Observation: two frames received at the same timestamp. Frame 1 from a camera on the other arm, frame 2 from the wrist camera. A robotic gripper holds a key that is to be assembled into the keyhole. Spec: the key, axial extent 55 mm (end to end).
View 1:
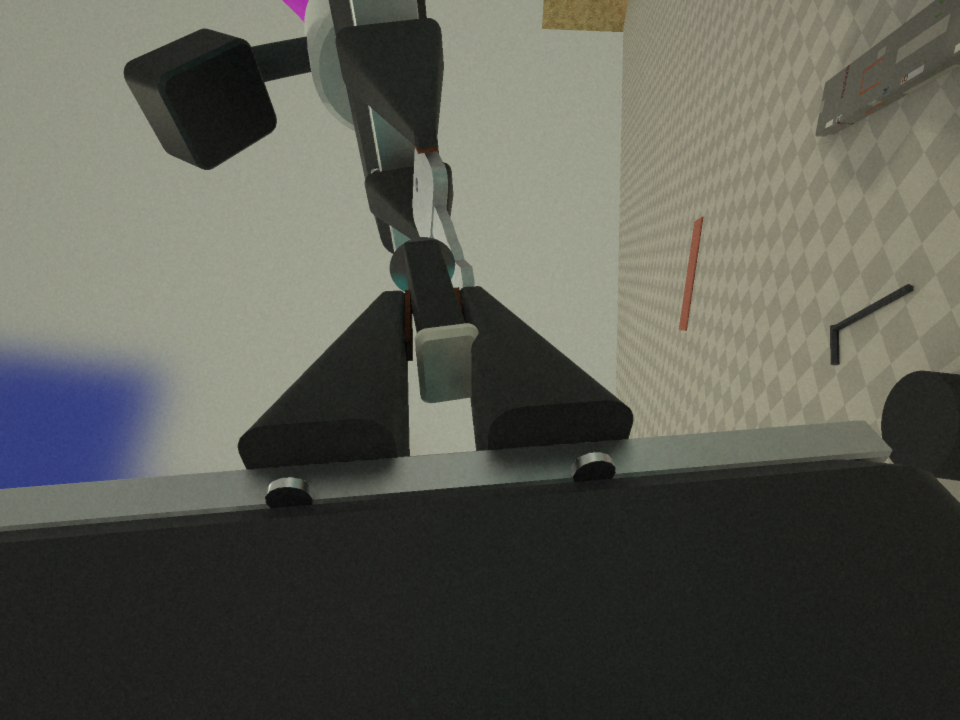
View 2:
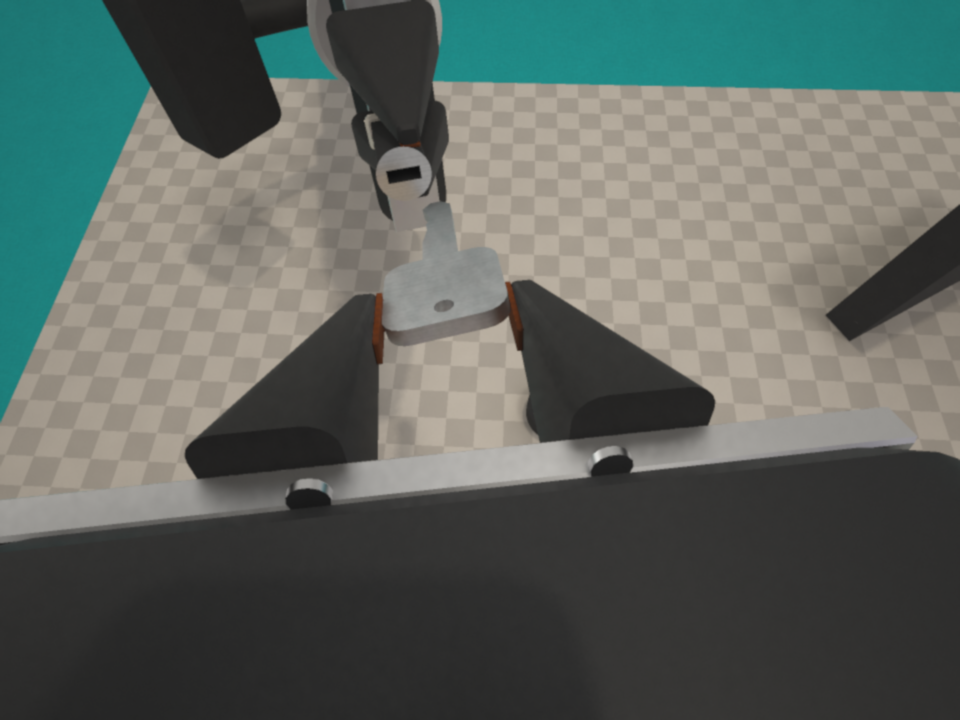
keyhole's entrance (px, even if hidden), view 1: (422, 267)
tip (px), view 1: (468, 287)
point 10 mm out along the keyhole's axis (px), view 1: (417, 245)
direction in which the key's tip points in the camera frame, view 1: [0.27, 0.69, -0.67]
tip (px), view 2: (436, 207)
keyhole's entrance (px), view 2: (404, 174)
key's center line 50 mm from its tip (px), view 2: (446, 313)
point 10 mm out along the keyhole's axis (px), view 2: (408, 191)
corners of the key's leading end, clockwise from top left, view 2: (430, 203), (439, 201), (441, 210), (433, 213)
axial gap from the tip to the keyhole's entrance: 0.7 mm
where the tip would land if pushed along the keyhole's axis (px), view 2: (435, 205)
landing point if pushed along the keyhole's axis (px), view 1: (468, 289)

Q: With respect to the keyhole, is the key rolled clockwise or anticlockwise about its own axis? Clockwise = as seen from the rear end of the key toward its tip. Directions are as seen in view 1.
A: anticlockwise

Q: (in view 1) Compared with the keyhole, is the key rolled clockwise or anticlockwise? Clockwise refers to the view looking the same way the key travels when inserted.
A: anticlockwise

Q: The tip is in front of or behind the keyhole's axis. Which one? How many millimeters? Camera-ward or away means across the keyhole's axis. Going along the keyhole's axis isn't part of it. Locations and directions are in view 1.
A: behind, 8.8 mm

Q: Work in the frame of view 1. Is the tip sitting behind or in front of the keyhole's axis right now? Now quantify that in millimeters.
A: behind, 8.8 mm

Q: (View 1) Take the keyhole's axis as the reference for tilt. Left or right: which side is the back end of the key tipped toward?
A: Left

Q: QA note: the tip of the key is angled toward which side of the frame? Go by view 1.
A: Right

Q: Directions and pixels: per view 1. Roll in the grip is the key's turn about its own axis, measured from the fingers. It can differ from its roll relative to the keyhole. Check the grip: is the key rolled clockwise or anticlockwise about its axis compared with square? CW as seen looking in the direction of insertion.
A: anticlockwise

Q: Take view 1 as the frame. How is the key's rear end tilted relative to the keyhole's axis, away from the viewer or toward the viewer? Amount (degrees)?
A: toward, 6.4 degrees

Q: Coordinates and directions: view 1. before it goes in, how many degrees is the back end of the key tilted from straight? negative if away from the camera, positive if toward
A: +6.4°
